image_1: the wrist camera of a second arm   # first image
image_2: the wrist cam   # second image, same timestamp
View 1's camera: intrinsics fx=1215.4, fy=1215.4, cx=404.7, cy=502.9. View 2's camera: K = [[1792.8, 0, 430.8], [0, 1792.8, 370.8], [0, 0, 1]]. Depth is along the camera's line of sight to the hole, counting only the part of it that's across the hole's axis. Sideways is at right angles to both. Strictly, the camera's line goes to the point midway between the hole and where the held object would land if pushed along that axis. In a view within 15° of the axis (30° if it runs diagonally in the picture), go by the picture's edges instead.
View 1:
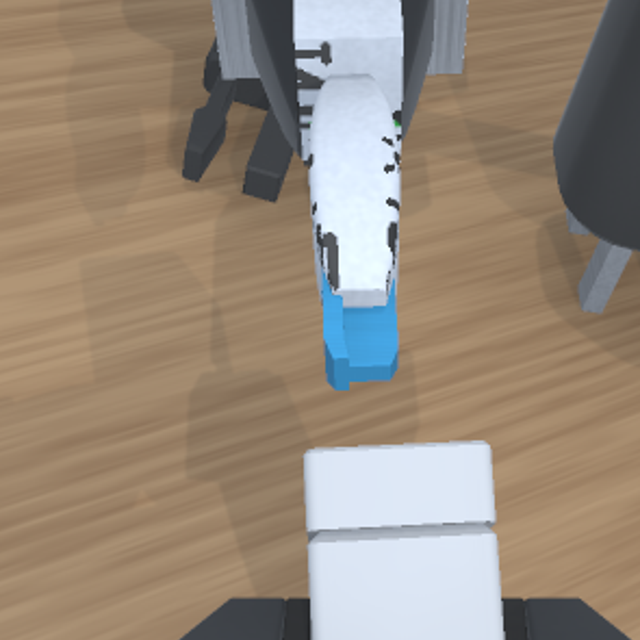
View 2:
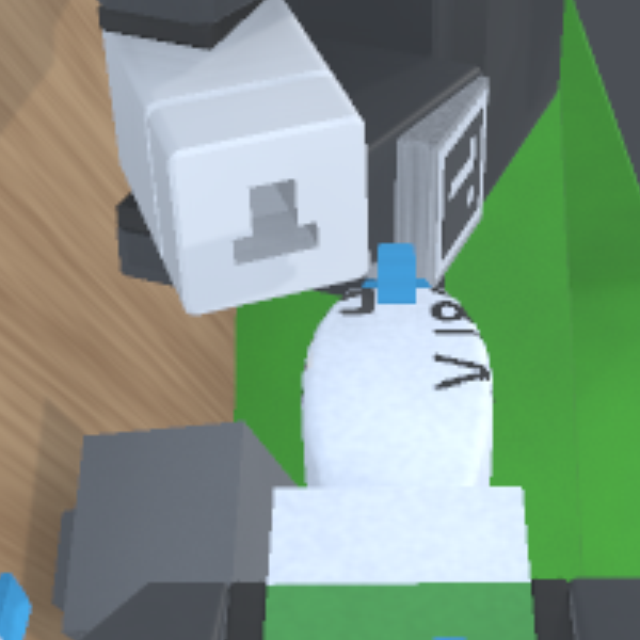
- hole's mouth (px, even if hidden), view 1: (393, 461)
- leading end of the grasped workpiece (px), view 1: (362, 374)
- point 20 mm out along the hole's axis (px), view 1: (381, 248)
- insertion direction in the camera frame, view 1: [0.06, 0.99, -0.15]
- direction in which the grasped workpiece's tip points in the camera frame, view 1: [0.05, 0.88, -0.48]
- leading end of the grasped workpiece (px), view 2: (396, 267)
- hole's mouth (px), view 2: (274, 220)
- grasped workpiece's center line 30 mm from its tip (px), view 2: (398, 530)
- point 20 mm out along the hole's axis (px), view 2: (356, 370)
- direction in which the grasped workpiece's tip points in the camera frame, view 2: [-0.02, -0.62, 0.78]
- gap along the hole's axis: 6.0 mm
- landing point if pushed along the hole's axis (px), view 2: (371, 226)
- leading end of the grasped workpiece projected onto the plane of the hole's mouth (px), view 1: (366, 444)

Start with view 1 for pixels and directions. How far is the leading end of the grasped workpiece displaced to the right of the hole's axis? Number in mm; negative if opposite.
-2.3

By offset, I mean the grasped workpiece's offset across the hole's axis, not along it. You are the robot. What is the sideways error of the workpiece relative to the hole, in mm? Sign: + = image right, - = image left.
-2.3 mm

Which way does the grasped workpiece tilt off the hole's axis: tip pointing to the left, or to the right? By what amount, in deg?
0 deg

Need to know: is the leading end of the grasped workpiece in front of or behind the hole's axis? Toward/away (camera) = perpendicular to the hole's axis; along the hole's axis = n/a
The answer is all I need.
in front

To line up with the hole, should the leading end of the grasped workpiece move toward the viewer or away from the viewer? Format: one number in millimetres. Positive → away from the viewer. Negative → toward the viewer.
8.1

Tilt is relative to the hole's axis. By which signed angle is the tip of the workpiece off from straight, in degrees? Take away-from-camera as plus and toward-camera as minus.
-20°

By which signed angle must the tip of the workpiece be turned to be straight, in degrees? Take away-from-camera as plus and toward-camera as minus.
+20°

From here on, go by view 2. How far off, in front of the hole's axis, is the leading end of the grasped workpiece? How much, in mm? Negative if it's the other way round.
-5.4

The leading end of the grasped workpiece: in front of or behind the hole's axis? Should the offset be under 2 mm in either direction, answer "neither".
behind

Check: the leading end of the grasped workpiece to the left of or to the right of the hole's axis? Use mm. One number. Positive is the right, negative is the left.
6.5

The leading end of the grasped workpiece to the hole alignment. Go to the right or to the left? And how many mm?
left, 6.5 mm

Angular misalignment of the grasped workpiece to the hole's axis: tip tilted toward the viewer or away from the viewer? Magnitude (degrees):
away, 9 deg

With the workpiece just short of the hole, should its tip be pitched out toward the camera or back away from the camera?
Out toward the camera
